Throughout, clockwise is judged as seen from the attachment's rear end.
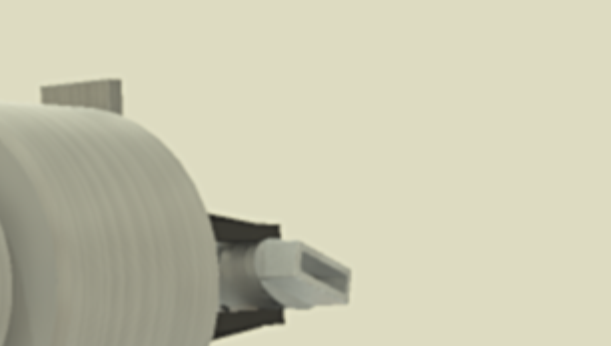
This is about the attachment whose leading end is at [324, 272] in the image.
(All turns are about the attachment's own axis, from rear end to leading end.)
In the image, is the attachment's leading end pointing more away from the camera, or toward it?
toward
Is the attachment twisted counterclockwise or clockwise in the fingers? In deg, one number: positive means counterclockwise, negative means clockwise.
16.5
